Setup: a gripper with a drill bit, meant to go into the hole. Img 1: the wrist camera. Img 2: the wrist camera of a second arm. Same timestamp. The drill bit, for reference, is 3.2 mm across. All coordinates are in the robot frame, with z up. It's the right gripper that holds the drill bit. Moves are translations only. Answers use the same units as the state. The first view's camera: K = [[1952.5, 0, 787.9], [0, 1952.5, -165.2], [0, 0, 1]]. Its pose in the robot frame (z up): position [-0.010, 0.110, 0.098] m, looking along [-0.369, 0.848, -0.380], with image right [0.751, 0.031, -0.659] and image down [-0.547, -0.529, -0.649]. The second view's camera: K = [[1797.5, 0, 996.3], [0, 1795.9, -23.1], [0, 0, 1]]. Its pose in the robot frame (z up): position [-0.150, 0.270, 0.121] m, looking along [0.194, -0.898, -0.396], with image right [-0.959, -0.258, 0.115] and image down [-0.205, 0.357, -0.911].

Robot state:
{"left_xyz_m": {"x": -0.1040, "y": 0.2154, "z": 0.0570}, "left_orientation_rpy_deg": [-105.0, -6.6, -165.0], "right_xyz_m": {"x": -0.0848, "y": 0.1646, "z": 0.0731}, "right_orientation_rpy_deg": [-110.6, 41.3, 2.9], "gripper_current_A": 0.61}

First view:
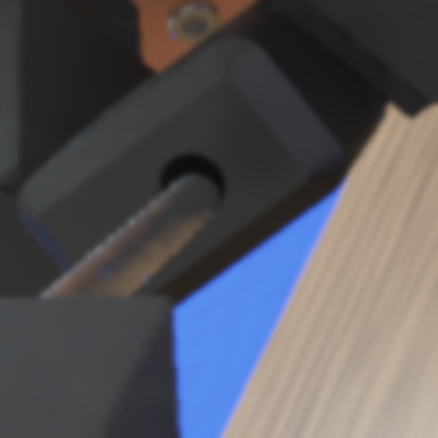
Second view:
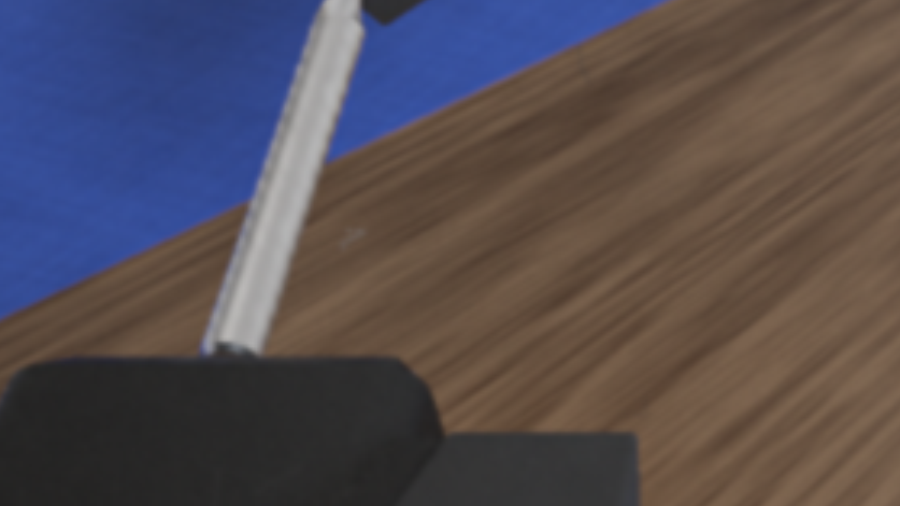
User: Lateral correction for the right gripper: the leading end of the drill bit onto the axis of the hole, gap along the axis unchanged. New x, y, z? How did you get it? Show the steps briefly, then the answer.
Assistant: Now at {"x": -0.0848, "y": 0.1646, "z": 0.0731}
Move by {"x": -0.0012, "y": -0.0002, "z": 0.0006}
x: -0.0848 - 0.0012 = -0.0860
y: 0.1646 - 0.0002 = 0.1644
z: 0.0731 + 0.0006 = 0.0737
So: {"x": -0.0860, "y": 0.1644, "z": 0.0737}
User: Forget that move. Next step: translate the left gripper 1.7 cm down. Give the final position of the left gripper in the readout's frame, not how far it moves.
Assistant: {"x": -0.1040, "y": 0.2154, "z": 0.0400}
